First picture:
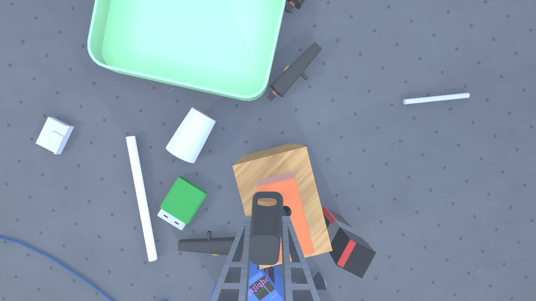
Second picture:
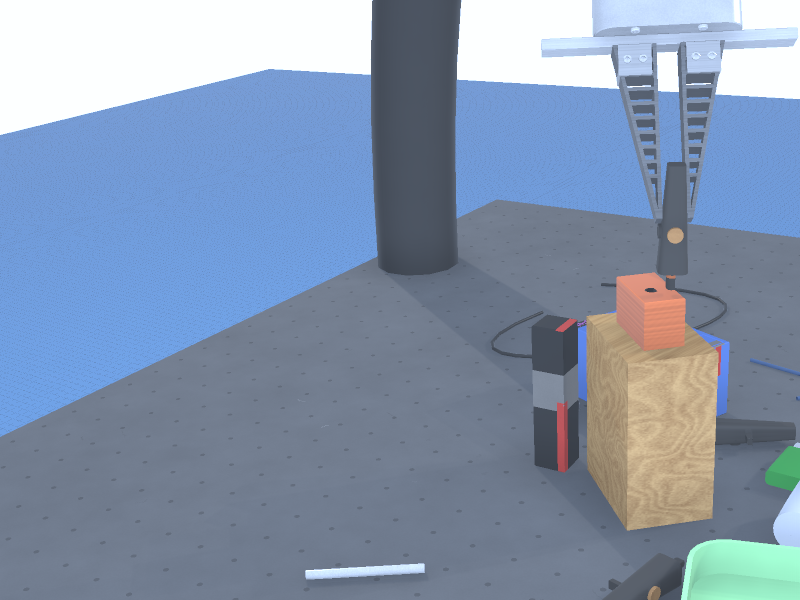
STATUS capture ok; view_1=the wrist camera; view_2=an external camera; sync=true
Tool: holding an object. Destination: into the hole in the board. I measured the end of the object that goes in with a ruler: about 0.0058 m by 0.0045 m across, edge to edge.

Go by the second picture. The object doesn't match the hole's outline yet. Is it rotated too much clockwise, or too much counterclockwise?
It's rotated too much clockwise.
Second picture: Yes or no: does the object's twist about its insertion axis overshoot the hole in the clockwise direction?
Yes
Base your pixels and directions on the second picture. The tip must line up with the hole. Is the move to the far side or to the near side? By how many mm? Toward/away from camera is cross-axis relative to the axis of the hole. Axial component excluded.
4.7 mm to the far side
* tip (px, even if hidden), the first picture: (267, 202)
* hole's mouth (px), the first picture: (285, 212)
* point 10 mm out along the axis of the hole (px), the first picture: (286, 217)
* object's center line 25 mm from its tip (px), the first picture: (267, 214)
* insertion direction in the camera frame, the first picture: [0.00, -0.05, 1.00]
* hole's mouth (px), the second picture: (651, 290)
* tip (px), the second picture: (671, 288)
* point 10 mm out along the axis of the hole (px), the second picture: (651, 272)
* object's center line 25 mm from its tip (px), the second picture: (673, 243)
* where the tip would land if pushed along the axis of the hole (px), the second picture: (670, 293)
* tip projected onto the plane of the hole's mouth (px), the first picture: (267, 201)
